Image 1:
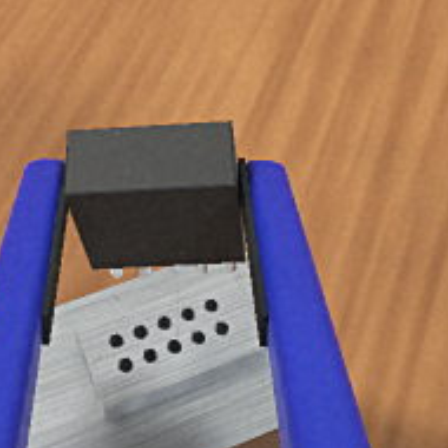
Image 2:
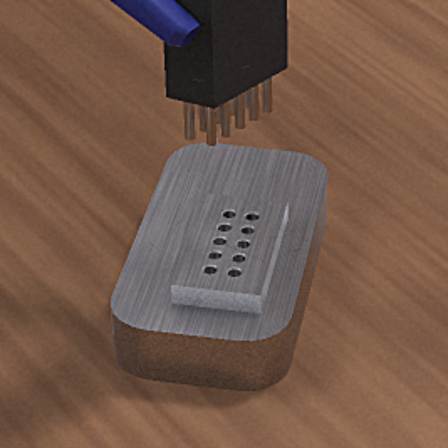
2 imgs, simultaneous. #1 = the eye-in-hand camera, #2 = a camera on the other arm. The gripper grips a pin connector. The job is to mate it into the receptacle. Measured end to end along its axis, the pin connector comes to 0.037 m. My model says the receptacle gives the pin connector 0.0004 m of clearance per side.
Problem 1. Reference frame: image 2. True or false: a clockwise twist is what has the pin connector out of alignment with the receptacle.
True
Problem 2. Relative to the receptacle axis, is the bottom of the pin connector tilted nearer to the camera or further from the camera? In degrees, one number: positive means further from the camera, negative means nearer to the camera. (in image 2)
-10
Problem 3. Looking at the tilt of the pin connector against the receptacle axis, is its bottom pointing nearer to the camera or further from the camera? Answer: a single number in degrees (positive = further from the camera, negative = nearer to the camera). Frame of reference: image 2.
-10
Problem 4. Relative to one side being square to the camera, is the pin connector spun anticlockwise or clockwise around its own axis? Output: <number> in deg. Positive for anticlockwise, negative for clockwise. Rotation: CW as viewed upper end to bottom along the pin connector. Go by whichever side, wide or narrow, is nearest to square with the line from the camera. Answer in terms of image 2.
-34
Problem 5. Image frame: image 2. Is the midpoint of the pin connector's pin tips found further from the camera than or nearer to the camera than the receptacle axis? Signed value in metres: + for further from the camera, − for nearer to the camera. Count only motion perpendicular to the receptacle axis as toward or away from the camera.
0.000
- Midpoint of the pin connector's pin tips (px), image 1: (173, 256)
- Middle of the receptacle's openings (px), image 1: (169, 333)
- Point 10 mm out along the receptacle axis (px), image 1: (171, 308)
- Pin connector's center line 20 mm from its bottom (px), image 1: (160, 205)
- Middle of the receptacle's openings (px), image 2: (231, 242)
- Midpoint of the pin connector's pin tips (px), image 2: (229, 124)
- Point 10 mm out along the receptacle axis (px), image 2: (231, 203)
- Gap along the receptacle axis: 0.029 m
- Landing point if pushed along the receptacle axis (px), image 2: (231, 241)
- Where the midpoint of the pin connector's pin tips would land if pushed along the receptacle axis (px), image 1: (168, 334)
